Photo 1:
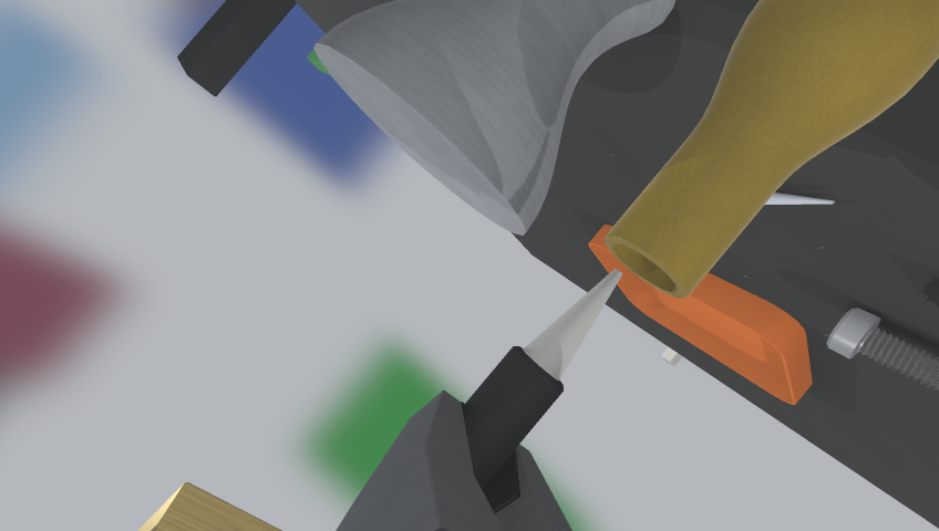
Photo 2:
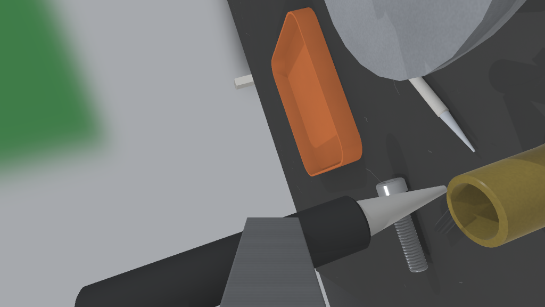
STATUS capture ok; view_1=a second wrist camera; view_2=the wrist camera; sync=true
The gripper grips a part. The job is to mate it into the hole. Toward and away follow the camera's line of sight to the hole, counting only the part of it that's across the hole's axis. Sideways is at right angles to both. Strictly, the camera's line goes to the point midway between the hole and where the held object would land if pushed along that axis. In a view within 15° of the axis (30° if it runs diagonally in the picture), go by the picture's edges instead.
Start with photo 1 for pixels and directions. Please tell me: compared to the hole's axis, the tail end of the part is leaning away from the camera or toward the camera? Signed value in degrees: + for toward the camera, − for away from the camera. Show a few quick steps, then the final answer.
If it were straight, the part would be seen about 78° from end-on
It's seen about 78° from end-on
Its tail end leans 78 - 78 = 0°
=> 0

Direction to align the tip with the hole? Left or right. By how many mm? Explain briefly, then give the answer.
Tip at (618, 271), hole at (643, 267)
Gap along the axis ≈ 2.2 mm
Pushed straight in, it lands at (624, 264)
Its miss has a component of 16.4 px left
Scale that way ≈ 4.34 px/mm
Offset = 16.4 / 4.34 = 3.8 mm
=> right, 3.8 mm

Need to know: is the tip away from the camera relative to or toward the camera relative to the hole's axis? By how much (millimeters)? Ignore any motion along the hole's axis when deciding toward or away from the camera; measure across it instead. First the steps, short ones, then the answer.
Photo 1: tip at (618, 271), hole at (643, 267)
Photo 2: tip at (444, 188), hole at (473, 211)
Let g be the gap along the axis, d the offset away from photo 1's camera, and s the offset to the right in photo 1
s ≈ -3.8 mm
In photo 1 it looks 4.2 mm out along the axis: 0.97 g + 0.24 d = 4.2
In photo 2 it looks -9.2 mm across the axis (down is positive): -0.71 d + 0.7 s = -9.2
Solving: g = 2.1 mm, d = 9.2 mm
=> away, 9.2 mm
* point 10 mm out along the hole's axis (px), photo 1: (615, 301)
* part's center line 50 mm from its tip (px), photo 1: (490, 424)
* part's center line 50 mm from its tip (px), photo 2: (297, 242)
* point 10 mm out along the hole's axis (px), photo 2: (444, 222)
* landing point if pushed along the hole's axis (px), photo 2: (450, 186)

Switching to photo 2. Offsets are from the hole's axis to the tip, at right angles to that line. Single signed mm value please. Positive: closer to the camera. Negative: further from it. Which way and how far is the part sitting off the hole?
-4.2

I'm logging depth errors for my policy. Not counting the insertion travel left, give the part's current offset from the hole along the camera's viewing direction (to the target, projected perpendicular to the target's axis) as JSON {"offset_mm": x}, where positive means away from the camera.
{"offset_mm": 4.2}
